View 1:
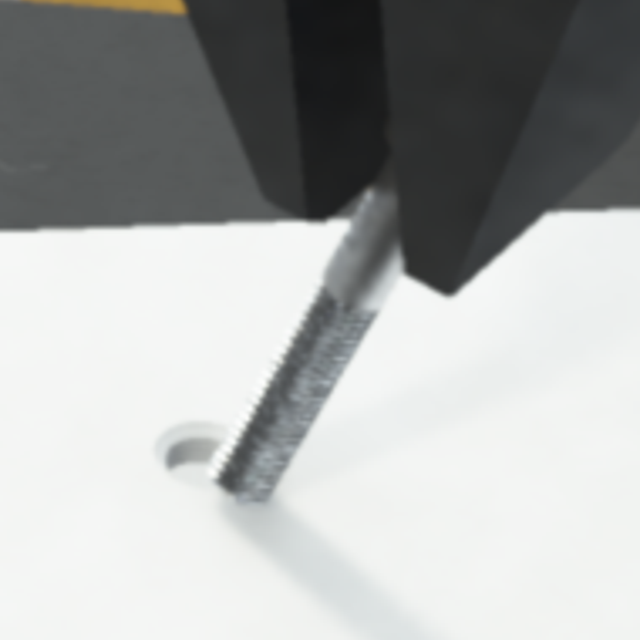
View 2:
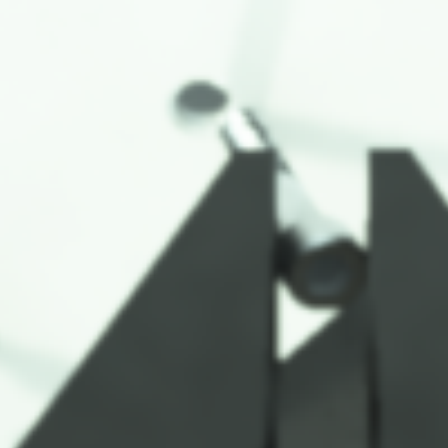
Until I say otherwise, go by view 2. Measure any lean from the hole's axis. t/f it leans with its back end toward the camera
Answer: true
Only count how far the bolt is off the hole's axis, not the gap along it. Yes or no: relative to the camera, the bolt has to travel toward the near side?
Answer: Yes
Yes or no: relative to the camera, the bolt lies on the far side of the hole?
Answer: Yes
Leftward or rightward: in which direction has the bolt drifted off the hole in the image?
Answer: Rightward
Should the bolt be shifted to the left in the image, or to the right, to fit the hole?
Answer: It should be shifted to the left.
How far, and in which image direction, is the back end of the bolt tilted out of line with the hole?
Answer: 13° to the right
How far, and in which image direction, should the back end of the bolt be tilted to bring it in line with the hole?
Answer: 13° to the left
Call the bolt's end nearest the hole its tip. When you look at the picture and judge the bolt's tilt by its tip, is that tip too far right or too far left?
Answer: The tip is too far left.
